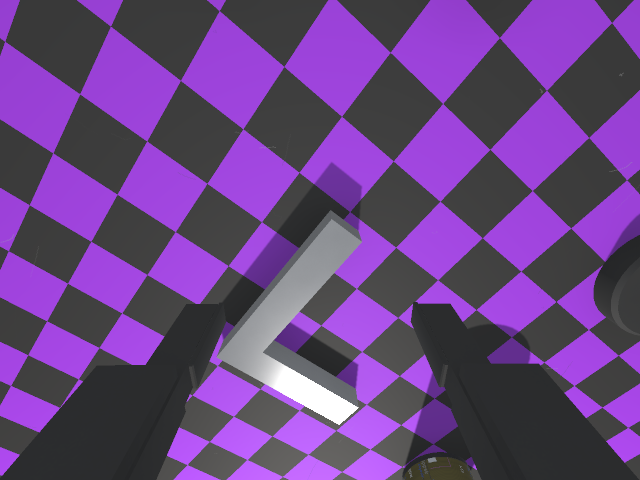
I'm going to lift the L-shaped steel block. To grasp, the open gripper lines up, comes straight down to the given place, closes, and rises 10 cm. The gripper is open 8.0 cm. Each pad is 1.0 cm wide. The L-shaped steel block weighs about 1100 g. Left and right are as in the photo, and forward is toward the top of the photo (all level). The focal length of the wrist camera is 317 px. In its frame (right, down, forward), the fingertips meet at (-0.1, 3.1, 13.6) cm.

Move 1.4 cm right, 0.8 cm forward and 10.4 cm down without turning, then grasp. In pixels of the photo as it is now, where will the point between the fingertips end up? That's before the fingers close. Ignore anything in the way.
(337, 217)

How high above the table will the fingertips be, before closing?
0.7 cm

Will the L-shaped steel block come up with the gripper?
No.
